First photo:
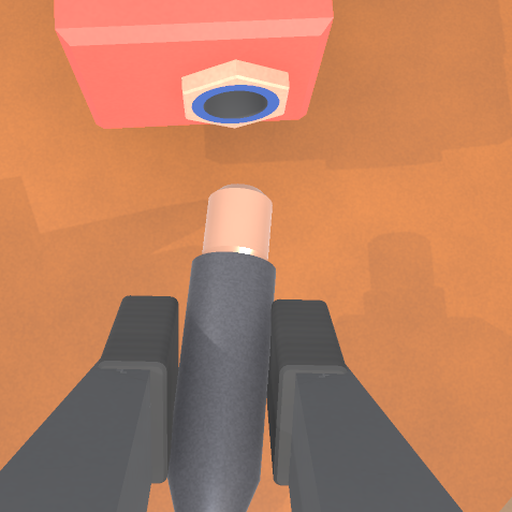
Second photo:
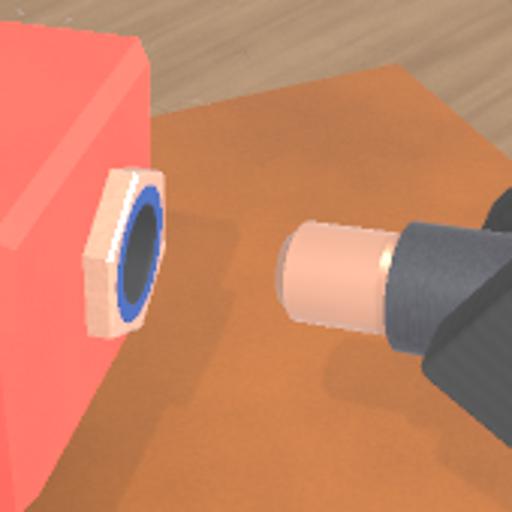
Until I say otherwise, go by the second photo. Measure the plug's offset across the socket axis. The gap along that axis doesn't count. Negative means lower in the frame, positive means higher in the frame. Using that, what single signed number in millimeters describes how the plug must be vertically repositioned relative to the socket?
-1 mm
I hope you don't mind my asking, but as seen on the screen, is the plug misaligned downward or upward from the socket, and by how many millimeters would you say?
Upward, 1 mm
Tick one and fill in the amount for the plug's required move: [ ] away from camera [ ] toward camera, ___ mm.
Away from camera, 1 mm
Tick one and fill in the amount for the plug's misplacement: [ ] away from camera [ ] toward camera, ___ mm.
Toward camera, 1 mm
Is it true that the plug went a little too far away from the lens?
No
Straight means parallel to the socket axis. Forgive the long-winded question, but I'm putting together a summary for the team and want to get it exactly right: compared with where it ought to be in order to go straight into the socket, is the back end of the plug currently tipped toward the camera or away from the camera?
Toward
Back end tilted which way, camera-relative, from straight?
Toward the camera.
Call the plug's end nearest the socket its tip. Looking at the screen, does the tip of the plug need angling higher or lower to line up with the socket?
Higher
